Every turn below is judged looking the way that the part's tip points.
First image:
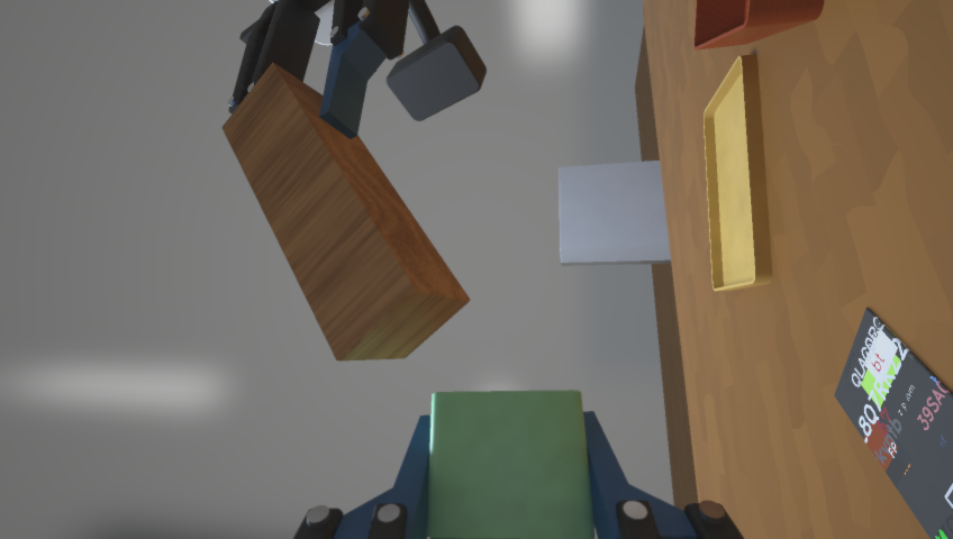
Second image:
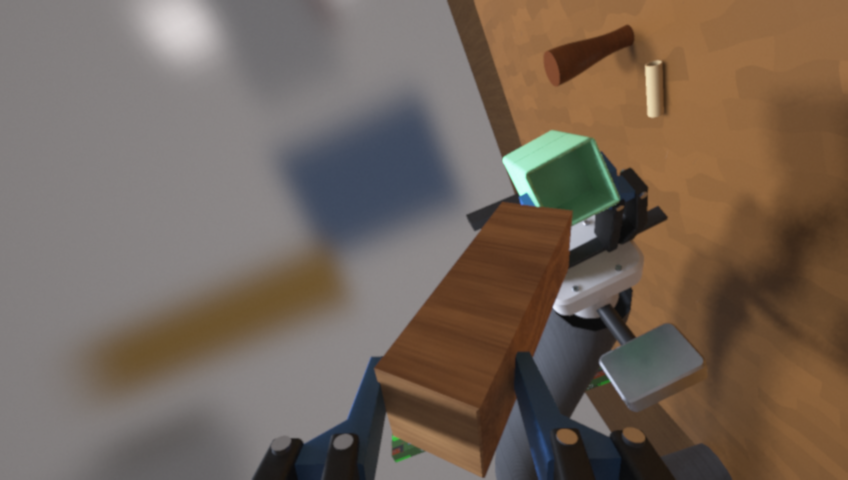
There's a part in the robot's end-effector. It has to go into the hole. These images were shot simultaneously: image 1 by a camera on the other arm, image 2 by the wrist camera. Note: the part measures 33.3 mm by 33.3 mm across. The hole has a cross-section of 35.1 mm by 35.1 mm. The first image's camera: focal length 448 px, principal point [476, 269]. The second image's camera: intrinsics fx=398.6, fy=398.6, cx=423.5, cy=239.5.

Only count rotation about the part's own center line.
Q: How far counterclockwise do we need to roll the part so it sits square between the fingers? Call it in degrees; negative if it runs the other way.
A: -4

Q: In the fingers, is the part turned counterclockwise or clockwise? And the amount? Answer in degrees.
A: counterclockwise, 4°
